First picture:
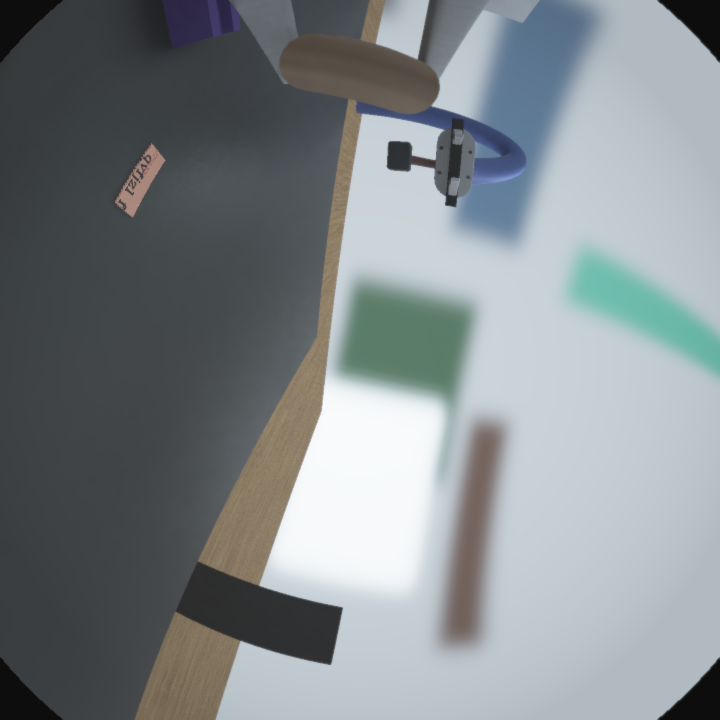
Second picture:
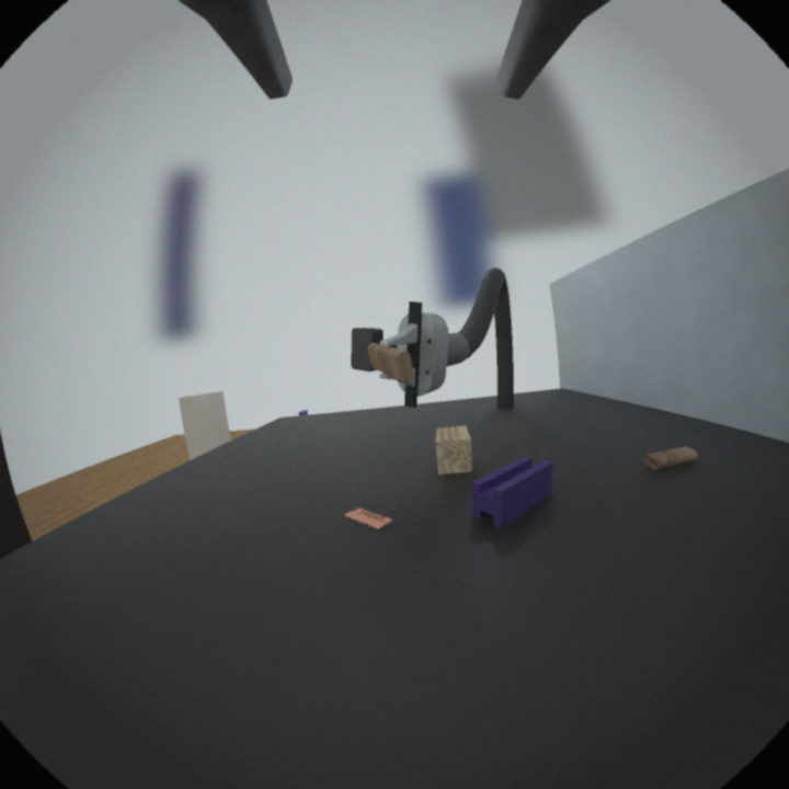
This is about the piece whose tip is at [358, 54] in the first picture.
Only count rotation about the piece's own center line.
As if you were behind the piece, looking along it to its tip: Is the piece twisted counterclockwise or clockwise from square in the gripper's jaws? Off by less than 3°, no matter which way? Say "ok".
Clockwise
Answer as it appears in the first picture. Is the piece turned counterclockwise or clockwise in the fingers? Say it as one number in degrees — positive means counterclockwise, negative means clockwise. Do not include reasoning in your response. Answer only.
-16.7
